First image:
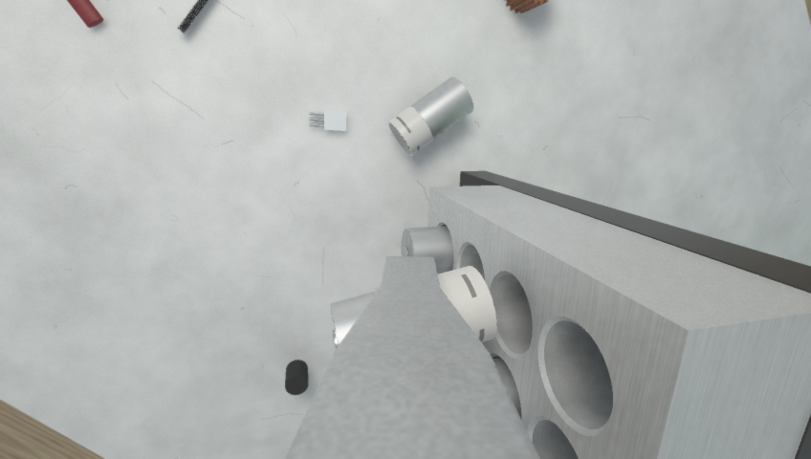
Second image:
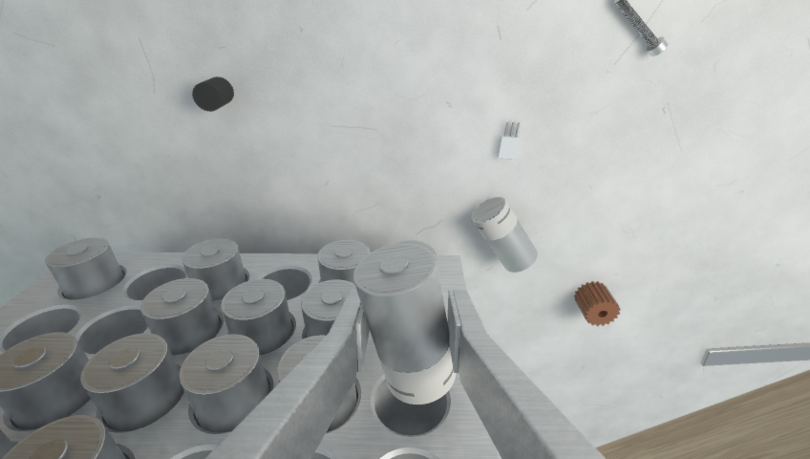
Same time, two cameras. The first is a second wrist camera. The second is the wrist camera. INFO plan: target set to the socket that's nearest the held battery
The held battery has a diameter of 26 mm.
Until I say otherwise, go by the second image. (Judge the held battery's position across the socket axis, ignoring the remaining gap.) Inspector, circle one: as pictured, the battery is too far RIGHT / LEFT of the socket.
Right

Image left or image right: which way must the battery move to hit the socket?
Image left

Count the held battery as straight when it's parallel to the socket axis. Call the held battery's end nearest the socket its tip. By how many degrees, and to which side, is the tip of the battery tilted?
11° to the right

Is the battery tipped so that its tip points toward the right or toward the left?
Its tip points toward the right.

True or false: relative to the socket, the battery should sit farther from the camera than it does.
False

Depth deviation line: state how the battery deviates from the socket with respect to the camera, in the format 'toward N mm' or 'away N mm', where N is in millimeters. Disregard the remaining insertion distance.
away 3.9 mm
